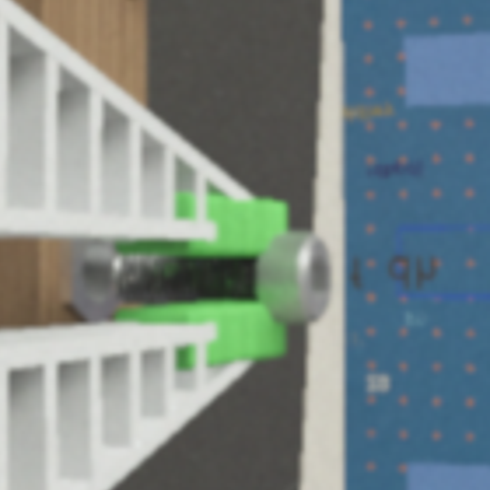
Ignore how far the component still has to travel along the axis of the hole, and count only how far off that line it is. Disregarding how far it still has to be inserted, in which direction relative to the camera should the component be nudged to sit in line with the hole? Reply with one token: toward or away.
toward

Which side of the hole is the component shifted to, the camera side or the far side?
The far side, 2.7 mm.

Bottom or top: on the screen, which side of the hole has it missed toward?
bottom

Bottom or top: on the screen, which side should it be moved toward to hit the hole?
top
